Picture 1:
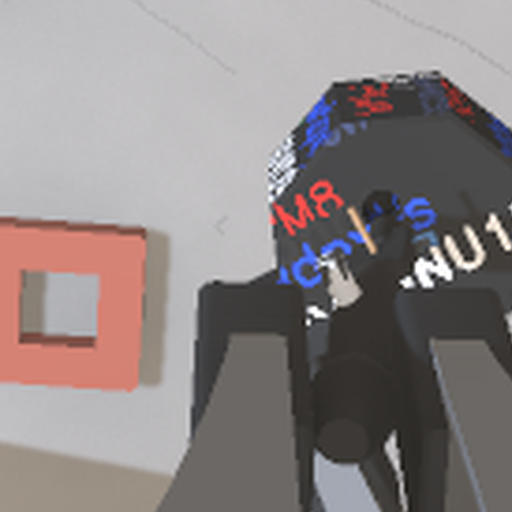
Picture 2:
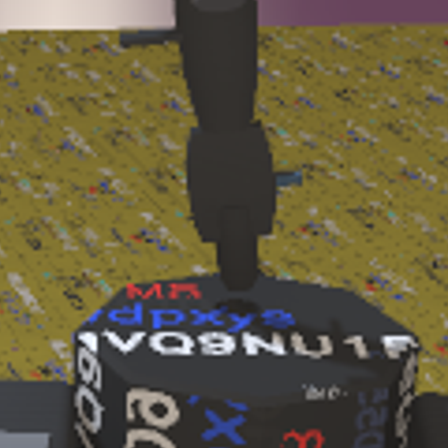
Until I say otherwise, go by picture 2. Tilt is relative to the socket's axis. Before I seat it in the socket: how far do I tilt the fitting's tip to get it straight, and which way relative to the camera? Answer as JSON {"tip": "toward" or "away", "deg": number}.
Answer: {"tip": "away", "deg": 2}

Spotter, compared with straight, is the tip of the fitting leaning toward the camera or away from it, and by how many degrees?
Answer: Toward the camera, 2°

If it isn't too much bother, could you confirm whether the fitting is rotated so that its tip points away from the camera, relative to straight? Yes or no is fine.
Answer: No

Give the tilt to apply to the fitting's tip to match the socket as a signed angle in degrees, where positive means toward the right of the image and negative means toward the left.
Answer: -8°

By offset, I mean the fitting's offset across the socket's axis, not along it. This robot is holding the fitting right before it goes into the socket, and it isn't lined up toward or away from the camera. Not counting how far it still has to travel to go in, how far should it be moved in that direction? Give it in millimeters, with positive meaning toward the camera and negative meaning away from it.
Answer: -1.2 mm

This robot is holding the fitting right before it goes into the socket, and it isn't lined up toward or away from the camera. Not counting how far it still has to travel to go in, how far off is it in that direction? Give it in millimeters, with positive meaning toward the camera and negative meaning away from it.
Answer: +1.2 mm
